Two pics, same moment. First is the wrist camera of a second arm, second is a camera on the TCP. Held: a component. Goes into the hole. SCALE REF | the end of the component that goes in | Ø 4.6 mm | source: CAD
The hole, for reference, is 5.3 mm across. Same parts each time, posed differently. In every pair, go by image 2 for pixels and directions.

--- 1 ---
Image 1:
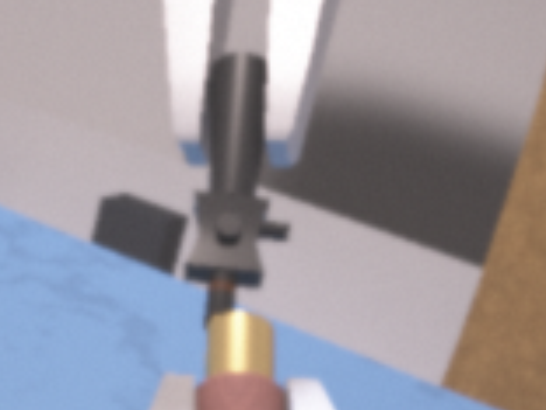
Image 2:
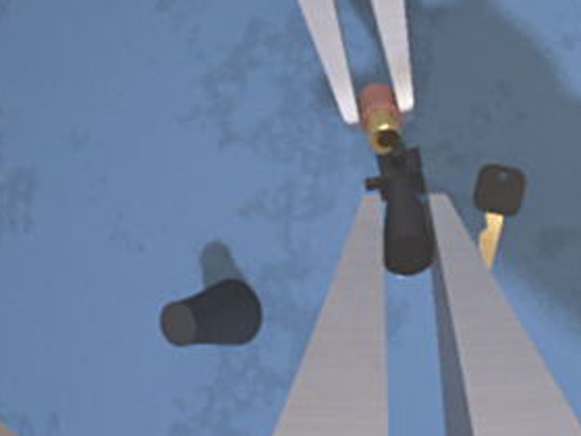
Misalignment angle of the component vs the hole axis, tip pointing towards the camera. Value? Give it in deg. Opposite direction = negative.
-7

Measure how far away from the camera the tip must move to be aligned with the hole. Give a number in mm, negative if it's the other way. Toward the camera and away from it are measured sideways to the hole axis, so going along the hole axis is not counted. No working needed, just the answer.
-2.4

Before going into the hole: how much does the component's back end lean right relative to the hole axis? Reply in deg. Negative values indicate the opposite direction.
-4
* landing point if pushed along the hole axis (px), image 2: (397, 144)

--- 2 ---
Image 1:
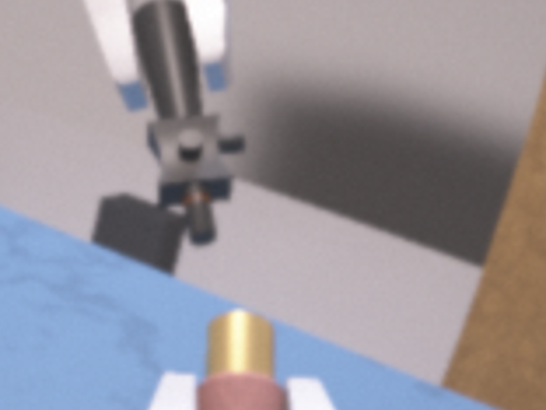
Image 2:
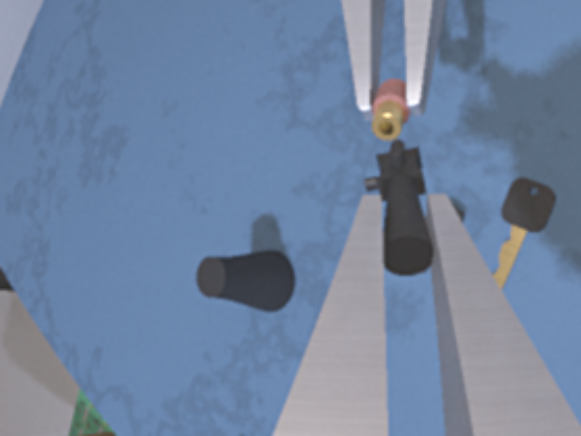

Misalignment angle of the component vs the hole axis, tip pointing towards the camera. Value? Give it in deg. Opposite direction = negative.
-6

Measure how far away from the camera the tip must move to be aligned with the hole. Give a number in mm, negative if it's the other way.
4.1

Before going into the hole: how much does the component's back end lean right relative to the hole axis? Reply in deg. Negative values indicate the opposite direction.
9
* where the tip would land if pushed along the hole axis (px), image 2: (403, 121)

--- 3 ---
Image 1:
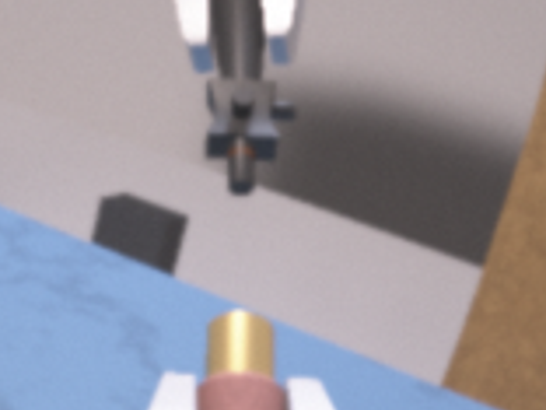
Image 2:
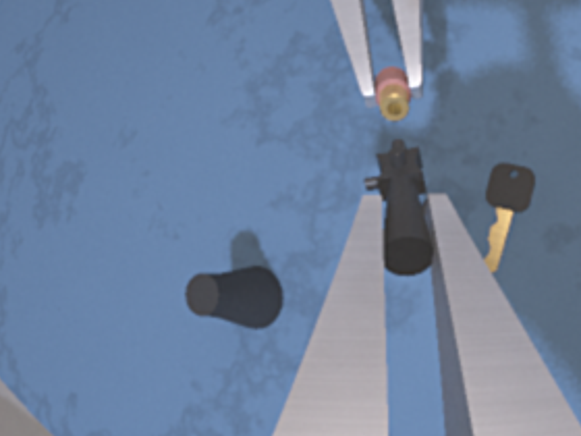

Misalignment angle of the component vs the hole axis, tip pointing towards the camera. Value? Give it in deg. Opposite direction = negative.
0

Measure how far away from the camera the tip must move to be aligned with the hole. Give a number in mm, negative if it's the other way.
0.1

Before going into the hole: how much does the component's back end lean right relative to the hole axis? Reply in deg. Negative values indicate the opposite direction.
0
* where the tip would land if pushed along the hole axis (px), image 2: (394, 108)

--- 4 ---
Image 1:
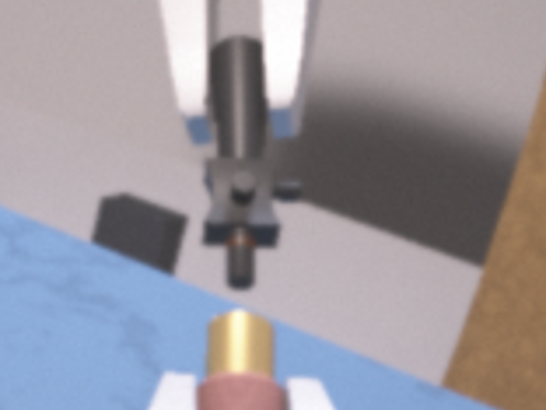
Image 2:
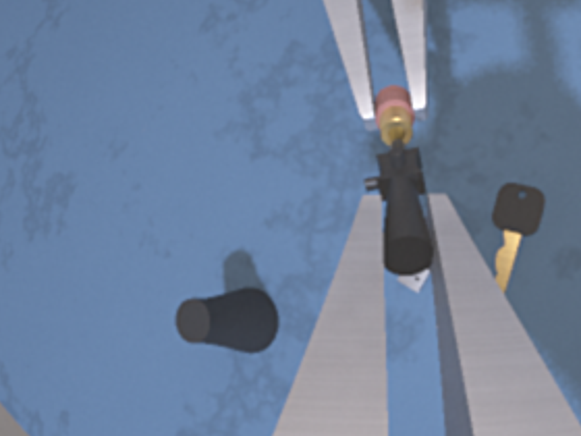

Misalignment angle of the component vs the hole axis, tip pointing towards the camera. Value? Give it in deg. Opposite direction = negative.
0

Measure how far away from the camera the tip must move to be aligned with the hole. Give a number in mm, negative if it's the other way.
0.0

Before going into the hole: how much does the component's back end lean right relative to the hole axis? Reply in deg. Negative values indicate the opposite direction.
0
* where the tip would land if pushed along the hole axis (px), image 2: (396, 133)

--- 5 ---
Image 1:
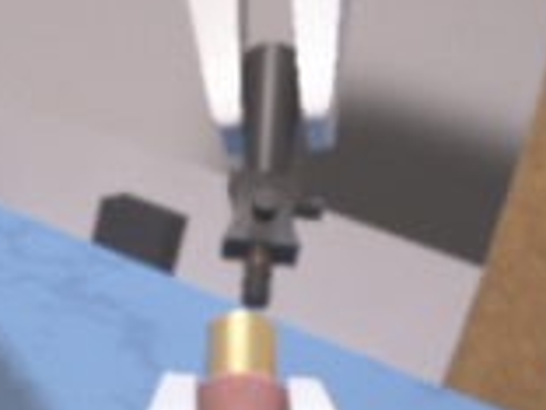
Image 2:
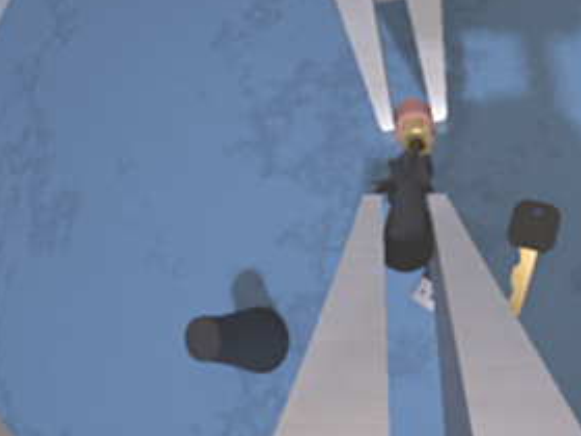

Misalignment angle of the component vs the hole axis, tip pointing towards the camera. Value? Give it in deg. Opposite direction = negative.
-3

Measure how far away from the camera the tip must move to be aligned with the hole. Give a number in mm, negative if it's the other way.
-0.5

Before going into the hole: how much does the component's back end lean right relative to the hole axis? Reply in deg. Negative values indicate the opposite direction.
-5
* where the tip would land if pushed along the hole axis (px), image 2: (410, 147)
